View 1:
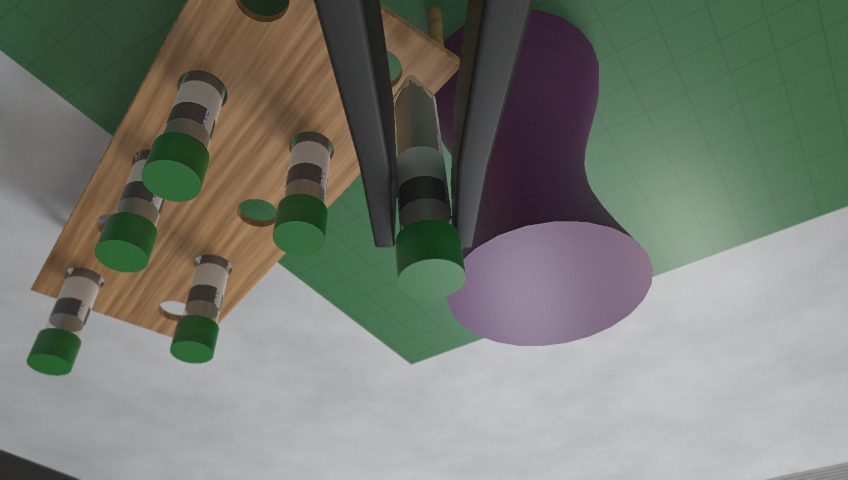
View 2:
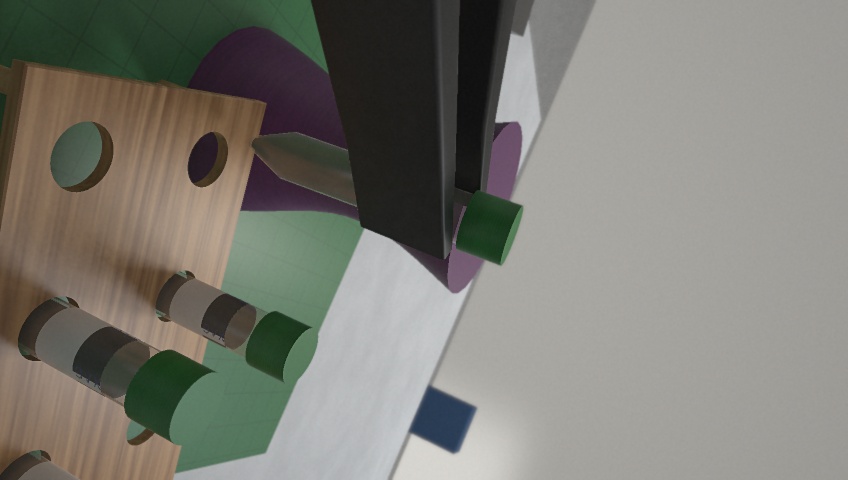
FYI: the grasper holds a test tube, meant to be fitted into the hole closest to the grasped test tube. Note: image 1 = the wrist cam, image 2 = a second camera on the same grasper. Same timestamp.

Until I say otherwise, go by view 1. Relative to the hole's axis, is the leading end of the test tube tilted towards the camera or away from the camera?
Towards
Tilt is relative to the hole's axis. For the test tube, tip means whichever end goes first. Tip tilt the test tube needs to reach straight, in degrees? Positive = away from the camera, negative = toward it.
+2°
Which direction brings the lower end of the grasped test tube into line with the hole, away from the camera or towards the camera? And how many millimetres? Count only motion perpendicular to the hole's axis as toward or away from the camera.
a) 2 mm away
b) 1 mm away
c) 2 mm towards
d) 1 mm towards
a
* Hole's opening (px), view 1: (377, 70)
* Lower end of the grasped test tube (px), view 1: (411, 79)
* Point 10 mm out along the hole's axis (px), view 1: (376, 89)
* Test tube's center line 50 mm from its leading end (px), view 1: (423, 202)
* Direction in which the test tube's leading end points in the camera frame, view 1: [-0.08, -0.77, 0.63]
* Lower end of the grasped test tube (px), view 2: (252, 142)
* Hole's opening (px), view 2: (208, 159)
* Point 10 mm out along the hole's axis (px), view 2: (239, 171)
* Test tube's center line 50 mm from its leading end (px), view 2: (422, 203)
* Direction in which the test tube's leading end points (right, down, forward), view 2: [-0.91, -0.34, 0.23]
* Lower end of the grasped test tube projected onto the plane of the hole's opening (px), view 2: (232, 134)
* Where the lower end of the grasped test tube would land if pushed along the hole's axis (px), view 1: (410, 66)
